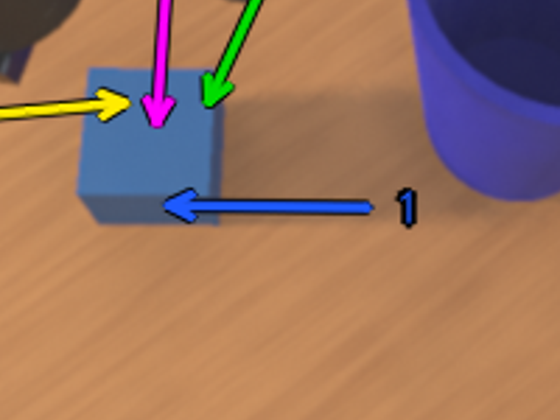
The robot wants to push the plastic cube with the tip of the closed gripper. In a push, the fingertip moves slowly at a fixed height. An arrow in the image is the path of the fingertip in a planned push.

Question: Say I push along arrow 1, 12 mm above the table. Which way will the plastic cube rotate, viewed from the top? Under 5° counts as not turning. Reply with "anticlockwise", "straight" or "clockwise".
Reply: clockwise
